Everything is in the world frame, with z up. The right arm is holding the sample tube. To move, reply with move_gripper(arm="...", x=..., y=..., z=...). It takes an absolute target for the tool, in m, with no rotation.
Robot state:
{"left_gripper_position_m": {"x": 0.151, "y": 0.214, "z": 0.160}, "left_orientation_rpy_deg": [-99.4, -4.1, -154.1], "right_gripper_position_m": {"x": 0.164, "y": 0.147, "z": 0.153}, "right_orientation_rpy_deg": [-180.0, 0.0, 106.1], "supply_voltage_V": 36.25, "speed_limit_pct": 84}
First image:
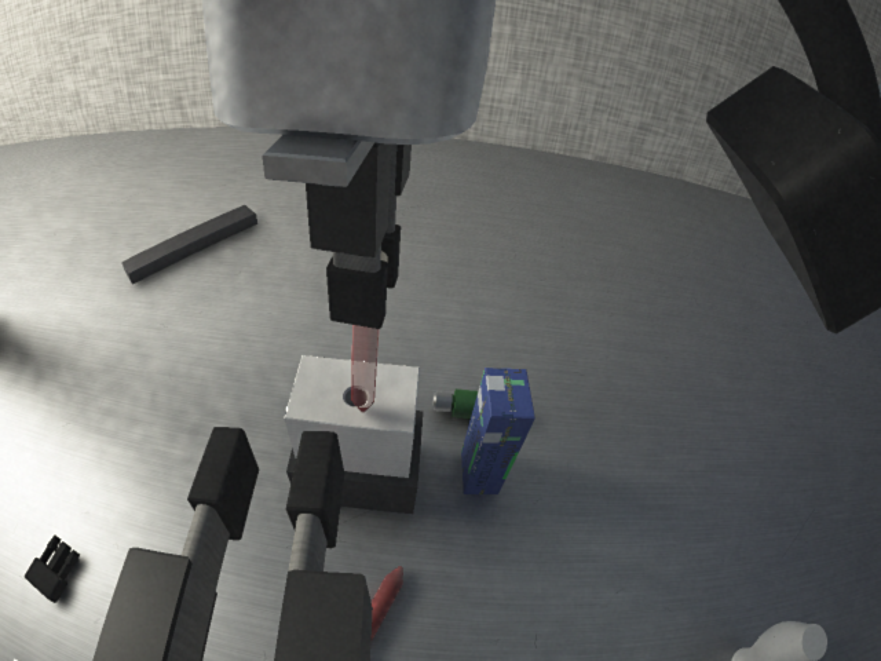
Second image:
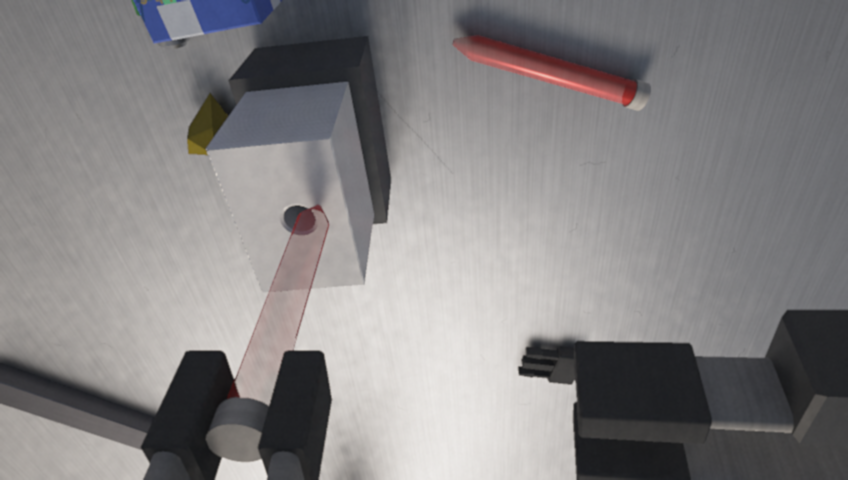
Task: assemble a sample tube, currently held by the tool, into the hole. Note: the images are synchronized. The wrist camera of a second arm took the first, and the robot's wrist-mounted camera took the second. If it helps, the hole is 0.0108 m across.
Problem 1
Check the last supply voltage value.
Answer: 36.25 V
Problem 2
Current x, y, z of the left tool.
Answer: {"x": 0.151, "y": 0.214, "z": 0.160}
